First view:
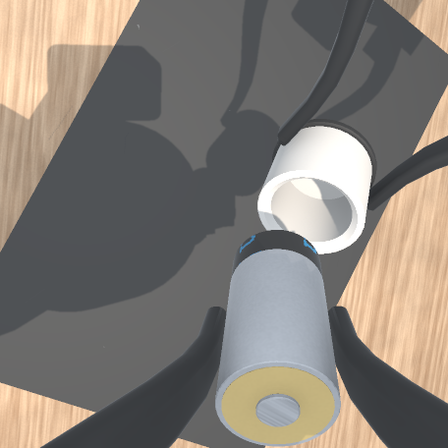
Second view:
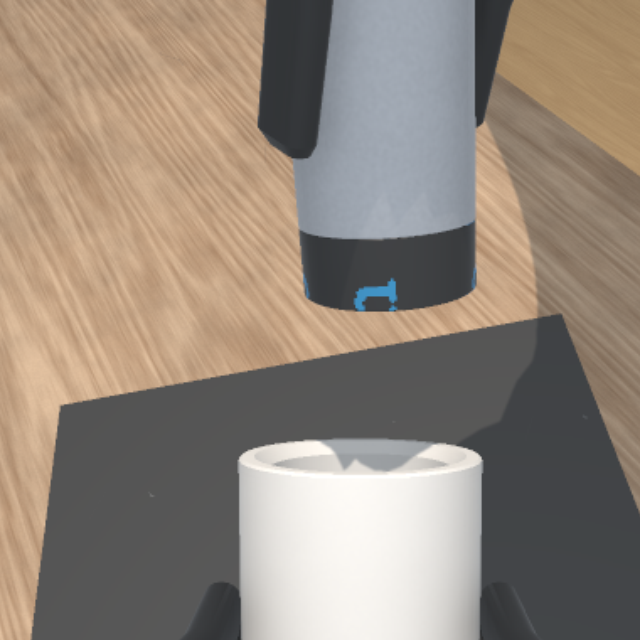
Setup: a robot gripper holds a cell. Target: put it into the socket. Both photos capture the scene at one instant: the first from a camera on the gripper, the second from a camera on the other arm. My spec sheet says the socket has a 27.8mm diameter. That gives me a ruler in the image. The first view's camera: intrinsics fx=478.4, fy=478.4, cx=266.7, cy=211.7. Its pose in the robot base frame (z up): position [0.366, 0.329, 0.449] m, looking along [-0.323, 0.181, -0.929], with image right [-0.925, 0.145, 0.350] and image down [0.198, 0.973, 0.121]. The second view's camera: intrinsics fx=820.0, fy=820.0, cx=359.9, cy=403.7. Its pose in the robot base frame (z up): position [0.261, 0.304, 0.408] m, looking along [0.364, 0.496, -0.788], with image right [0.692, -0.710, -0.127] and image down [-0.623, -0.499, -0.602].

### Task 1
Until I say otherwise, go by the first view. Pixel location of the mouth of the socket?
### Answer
x=309, y=215
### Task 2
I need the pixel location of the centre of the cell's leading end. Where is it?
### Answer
x=276, y=266
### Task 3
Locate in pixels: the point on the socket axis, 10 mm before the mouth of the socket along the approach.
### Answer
x=304, y=235
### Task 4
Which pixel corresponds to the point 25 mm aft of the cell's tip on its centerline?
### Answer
x=277, y=324
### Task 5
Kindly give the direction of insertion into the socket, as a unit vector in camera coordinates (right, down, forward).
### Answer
[0.24, -0.64, 0.73]
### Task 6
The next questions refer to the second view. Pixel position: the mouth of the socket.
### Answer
x=360, y=454
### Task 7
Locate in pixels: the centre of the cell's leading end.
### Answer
x=389, y=288
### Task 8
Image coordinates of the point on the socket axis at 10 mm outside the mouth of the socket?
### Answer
x=360, y=388
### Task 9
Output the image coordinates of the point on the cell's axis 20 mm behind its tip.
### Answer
x=383, y=151
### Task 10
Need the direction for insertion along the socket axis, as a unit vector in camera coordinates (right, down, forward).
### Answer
[0.00, 1.00, 0.09]
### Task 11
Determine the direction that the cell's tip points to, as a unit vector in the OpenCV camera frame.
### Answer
[0.06, 0.92, 0.39]
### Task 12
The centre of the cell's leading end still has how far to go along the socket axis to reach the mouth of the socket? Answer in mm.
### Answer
25 mm
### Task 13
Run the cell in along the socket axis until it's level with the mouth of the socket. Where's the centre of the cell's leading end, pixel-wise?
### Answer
x=389, y=451
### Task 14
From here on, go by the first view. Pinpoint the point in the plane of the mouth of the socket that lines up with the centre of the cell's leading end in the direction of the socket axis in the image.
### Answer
x=293, y=213
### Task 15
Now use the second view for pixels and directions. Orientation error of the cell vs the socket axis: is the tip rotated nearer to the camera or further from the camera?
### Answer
further
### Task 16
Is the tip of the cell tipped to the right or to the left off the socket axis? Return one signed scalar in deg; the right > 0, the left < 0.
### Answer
3
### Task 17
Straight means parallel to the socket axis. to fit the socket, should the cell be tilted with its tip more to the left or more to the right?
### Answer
left
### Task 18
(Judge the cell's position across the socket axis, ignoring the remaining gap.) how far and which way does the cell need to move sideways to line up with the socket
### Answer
4 mm left
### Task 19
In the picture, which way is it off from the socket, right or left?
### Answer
right
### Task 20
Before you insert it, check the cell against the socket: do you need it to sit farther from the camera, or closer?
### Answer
Closer
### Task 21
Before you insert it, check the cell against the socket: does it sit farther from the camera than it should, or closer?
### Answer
Farther
